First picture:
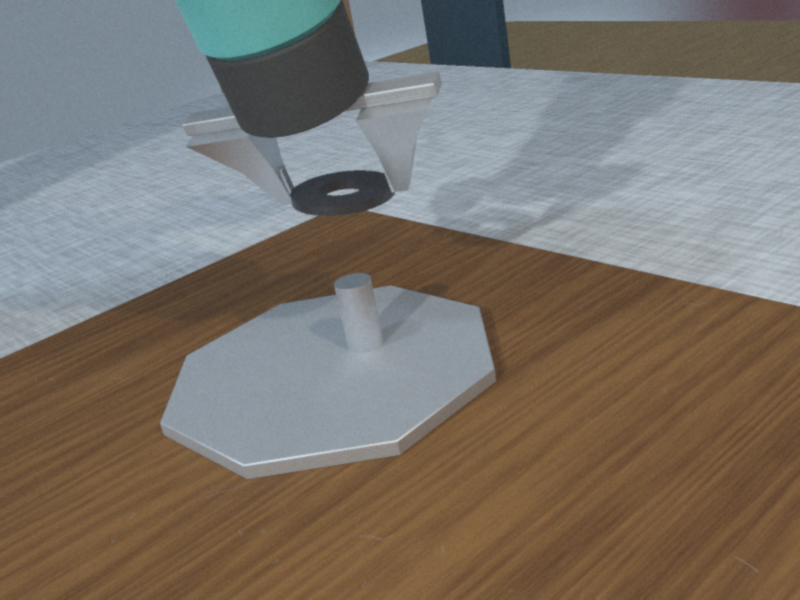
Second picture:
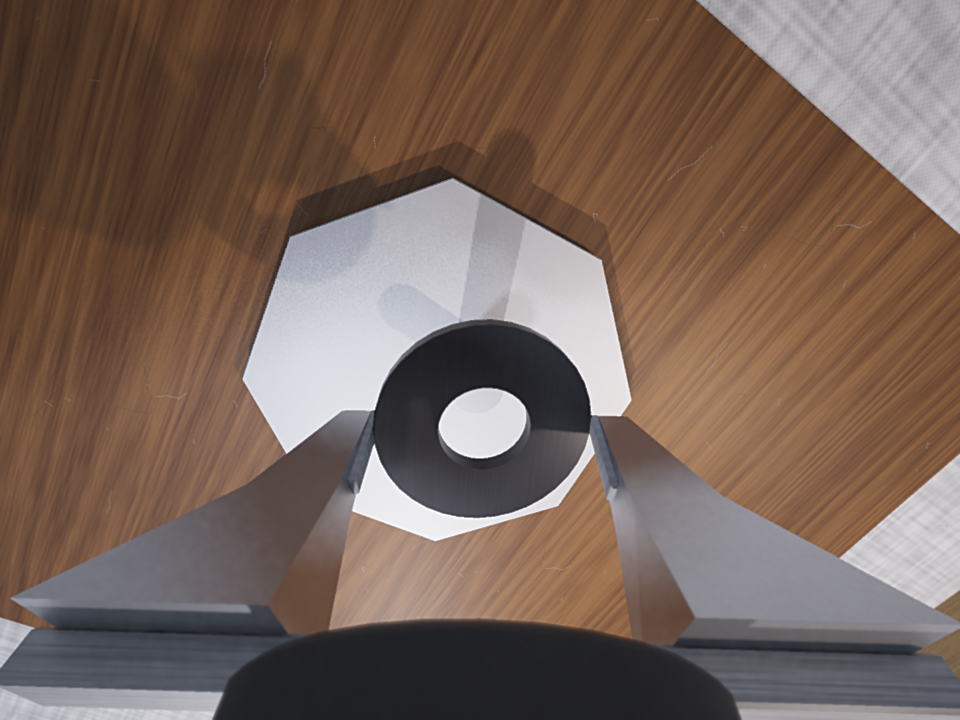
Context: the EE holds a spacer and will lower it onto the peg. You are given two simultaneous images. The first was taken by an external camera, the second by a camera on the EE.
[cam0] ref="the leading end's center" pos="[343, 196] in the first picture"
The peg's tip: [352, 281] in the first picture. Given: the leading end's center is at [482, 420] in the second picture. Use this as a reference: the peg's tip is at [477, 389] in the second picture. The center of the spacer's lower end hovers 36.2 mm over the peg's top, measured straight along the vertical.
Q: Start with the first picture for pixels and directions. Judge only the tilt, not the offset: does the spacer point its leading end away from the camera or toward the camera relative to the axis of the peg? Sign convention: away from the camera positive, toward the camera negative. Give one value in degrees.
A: 2

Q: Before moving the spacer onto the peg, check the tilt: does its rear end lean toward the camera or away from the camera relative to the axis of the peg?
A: Toward

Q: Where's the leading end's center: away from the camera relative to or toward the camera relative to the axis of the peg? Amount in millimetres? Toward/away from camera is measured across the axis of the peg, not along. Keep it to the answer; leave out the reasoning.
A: 8.6 mm away

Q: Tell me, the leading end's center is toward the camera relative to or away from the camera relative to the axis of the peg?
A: Away

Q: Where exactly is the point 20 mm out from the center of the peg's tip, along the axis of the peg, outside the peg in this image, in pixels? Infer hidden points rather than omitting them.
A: [343, 239]

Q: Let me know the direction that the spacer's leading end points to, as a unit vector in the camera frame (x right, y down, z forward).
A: [0.11, 0.89, 0.44]

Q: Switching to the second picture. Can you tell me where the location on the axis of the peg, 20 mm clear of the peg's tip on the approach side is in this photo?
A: [479, 421]

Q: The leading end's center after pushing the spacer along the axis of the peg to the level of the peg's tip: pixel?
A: [477, 361]

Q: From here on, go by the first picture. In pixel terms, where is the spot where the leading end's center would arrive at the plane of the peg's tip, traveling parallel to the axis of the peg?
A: [359, 271]

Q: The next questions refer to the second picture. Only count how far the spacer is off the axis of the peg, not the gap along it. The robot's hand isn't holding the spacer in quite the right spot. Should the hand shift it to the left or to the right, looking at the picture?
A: It should shift it to the left.
